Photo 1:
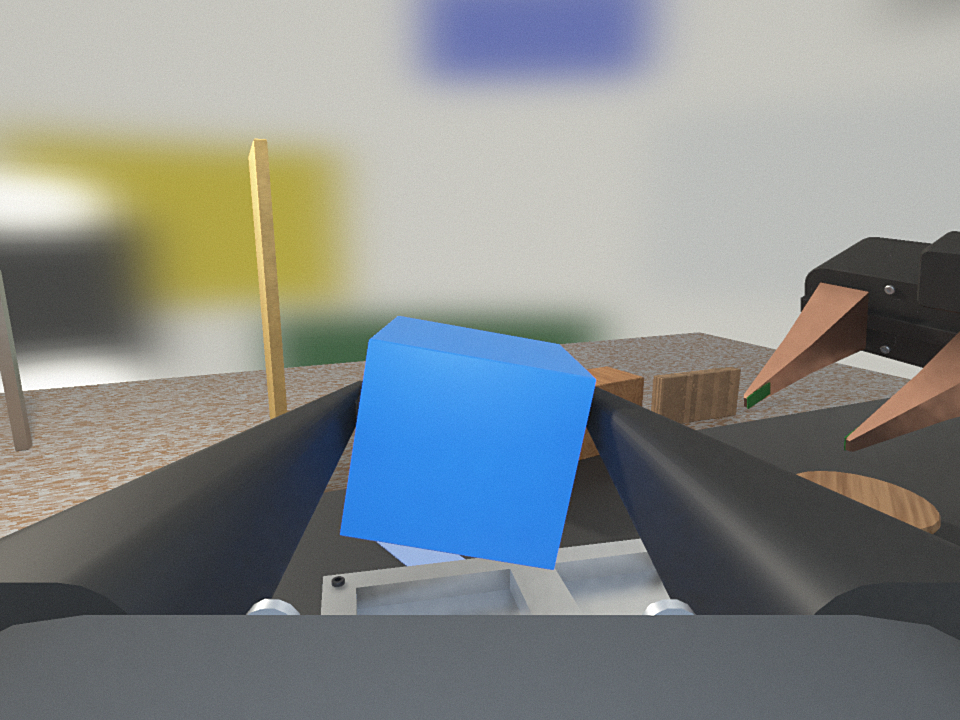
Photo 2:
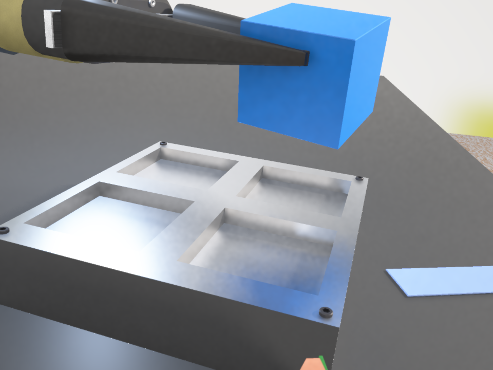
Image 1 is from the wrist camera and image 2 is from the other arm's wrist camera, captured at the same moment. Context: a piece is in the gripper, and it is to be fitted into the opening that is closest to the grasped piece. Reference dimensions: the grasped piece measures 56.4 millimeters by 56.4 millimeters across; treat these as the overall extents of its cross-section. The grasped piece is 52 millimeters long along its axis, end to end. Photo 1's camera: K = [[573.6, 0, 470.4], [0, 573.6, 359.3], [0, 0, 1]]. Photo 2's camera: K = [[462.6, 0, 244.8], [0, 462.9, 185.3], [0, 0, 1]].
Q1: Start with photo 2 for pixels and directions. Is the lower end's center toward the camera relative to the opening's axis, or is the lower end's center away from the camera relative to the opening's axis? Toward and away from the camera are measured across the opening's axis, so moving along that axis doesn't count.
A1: Toward

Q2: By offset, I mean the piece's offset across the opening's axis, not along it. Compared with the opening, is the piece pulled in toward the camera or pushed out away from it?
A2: Pulled in
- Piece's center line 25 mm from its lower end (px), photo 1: (464, 430)
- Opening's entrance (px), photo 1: (448, 630)
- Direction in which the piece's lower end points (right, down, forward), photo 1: [-0.18, 0.97, 0.17]

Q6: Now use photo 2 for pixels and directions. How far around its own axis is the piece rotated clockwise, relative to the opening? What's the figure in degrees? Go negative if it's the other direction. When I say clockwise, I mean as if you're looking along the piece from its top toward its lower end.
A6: 12

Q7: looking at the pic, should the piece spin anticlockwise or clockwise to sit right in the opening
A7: anticlockwise
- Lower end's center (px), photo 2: (307, 116)
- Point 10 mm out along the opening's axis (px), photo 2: (299, 172)
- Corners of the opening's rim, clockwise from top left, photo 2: (263, 165), (351, 181), (341, 217), (235, 196)

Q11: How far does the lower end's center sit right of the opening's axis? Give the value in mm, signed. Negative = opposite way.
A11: 0

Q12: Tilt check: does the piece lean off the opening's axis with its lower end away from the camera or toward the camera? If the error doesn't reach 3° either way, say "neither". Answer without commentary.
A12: Away

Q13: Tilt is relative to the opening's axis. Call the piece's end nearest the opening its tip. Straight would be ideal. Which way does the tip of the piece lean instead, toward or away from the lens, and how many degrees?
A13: Away from the lens, 11°
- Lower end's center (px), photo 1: (450, 507)
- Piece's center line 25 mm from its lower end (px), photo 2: (312, 72)
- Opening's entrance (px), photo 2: (297, 188)
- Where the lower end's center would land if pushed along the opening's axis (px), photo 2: (297, 189)
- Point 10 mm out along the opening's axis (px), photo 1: (448, 602)
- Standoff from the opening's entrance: 43 mm
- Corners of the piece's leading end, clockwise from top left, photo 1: (374, 460), (530, 486), (553, 571), (339, 536)
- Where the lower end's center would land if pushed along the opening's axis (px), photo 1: (451, 628)

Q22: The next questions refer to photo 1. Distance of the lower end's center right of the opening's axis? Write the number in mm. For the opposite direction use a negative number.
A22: 1

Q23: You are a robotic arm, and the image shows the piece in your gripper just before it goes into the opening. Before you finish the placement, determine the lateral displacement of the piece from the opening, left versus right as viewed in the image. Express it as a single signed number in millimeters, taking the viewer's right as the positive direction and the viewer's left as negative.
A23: +1 mm
